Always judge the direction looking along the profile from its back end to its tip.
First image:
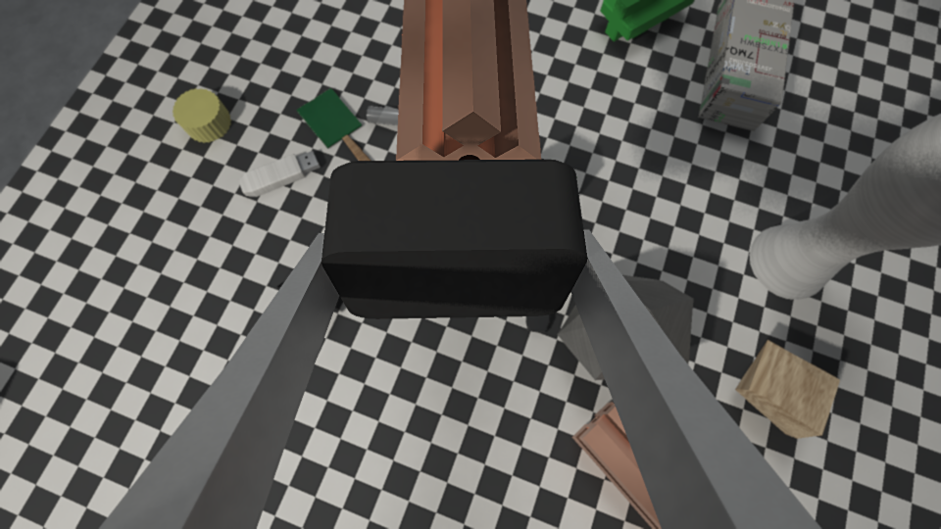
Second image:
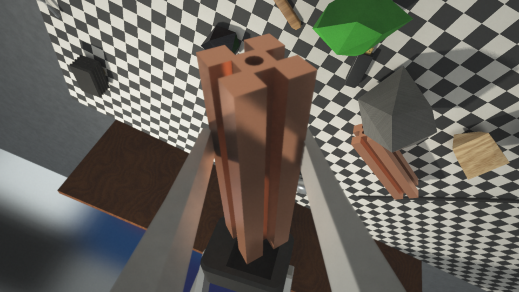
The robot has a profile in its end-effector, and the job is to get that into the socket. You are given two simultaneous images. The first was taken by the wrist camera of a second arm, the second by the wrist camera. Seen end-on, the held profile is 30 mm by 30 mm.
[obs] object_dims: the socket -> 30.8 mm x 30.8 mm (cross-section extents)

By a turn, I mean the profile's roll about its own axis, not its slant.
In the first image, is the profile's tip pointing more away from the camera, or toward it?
toward
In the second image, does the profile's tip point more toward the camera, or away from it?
away
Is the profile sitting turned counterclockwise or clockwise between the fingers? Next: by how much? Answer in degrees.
counterclockwise, 29 deg
